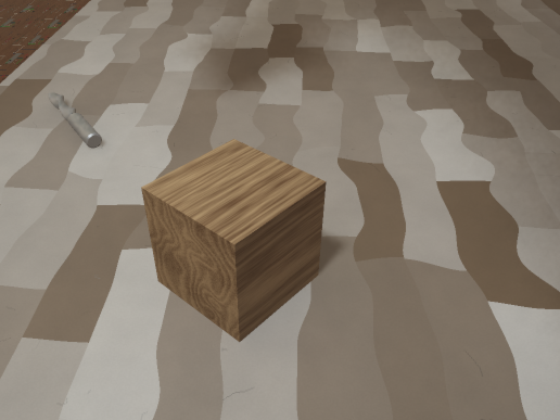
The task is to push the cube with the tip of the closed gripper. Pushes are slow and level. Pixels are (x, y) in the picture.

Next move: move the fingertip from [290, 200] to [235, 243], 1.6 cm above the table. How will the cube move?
It slides, and turns counterclockwise by about 20° (seen from above).
